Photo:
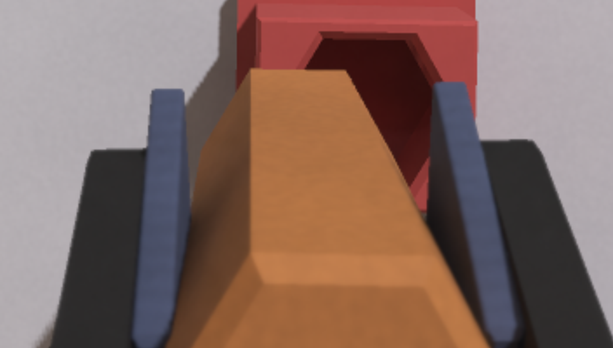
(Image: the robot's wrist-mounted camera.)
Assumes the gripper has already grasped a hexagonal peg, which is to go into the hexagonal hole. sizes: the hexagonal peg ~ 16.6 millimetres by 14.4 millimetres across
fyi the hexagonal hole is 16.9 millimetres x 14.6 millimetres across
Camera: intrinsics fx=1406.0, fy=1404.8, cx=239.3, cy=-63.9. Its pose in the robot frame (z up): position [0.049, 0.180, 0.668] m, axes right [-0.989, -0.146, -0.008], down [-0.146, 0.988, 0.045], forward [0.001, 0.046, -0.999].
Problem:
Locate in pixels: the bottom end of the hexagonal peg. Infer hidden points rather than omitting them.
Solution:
[295, 149]

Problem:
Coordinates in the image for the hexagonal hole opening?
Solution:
[365, 116]

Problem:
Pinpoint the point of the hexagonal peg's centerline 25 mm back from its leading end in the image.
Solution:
[307, 219]

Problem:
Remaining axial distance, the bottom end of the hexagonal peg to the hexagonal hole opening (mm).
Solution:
Hard to tell from nearly end-on: roughly 9 to 24 mm. A look from the side would settle it.

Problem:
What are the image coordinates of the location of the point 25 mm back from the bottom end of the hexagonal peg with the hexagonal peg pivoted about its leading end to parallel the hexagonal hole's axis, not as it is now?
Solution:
[307, 219]

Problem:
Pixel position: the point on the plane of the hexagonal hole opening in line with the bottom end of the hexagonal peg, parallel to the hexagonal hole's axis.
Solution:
[292, 127]

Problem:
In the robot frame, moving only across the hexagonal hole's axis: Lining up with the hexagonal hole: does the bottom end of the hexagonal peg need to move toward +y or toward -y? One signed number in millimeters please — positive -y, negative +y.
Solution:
+2.1

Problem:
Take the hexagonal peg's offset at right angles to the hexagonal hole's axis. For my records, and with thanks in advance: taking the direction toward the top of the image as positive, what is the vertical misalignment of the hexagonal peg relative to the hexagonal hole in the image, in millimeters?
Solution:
-1.0 mm

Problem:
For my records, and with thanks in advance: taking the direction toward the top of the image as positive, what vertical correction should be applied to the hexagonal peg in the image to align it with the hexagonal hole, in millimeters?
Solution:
+1.0 mm

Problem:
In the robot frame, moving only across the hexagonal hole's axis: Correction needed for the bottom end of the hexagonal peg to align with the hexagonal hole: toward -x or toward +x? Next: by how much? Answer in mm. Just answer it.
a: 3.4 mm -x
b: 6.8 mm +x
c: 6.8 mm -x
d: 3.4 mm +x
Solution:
c

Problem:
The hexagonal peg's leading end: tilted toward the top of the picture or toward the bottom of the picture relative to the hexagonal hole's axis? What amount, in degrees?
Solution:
0°

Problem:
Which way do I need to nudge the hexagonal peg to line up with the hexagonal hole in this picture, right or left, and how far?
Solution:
Right, 7.0 mm

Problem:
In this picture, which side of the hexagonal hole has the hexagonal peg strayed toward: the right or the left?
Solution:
It has strayed toward the left.

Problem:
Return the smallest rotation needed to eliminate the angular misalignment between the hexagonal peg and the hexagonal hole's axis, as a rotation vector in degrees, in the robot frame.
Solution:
[0, 0, 0]

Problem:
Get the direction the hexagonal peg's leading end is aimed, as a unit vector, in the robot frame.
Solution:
[0.00, 0.00, -1.00]
